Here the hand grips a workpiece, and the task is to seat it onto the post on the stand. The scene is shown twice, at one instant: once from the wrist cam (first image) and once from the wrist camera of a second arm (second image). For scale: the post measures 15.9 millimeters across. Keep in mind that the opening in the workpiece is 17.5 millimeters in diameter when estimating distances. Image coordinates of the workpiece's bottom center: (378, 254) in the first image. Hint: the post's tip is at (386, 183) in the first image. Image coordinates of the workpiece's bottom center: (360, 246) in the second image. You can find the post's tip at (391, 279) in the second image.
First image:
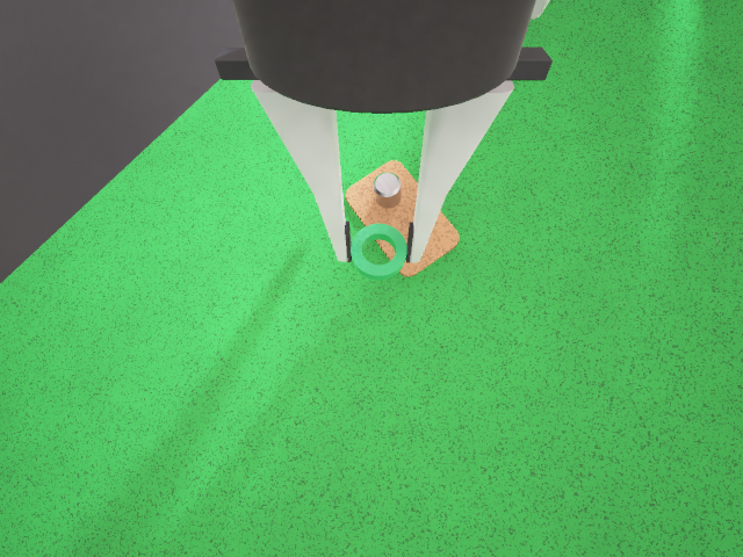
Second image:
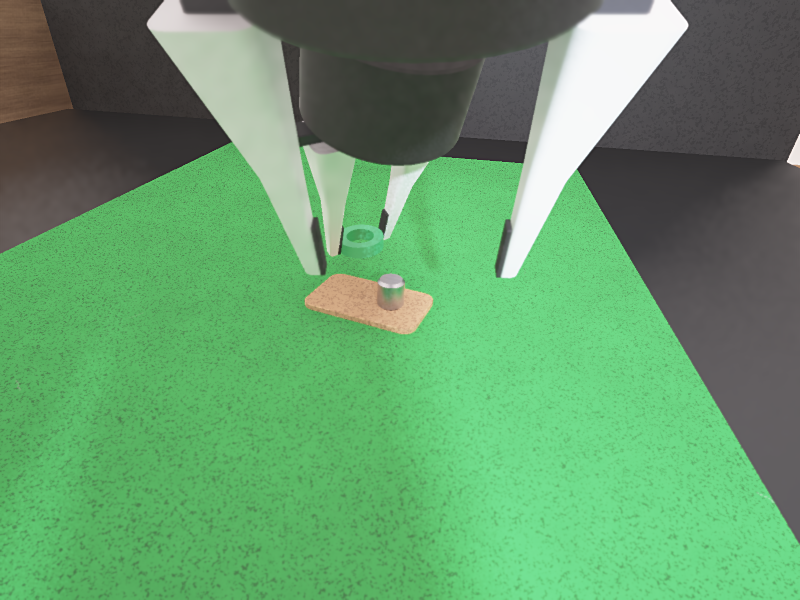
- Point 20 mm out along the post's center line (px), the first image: (384, 163)
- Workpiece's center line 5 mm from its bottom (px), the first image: (378, 251)
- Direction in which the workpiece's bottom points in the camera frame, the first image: [0.02, 0.30, 0.95]
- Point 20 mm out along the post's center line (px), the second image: (392, 247)
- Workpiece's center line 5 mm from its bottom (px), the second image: (360, 239)
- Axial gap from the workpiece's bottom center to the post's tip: 0.2 cm
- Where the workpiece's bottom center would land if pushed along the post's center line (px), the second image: (360, 249)
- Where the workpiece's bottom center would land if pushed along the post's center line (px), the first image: (379, 255)

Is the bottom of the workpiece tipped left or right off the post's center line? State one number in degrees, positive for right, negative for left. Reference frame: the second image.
2

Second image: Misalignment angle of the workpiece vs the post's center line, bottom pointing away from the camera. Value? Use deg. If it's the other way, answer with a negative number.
6

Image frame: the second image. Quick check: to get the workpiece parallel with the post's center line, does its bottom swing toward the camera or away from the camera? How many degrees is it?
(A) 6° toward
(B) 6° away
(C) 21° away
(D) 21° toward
A

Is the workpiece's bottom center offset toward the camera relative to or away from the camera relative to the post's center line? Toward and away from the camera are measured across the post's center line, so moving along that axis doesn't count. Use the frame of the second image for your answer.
Away

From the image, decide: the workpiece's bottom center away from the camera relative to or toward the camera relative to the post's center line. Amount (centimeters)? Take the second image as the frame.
Away, 3.9 cm
